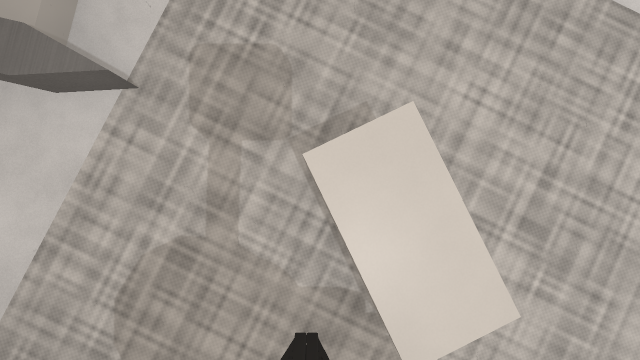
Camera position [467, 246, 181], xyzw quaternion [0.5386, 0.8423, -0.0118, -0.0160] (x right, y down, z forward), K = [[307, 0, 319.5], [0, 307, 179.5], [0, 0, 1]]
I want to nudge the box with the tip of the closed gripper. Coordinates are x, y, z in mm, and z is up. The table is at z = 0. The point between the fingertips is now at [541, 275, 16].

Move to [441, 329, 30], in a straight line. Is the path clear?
No

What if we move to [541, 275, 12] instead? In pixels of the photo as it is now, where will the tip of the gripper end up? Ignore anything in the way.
[307, 338]

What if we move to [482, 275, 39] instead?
[359, 246]
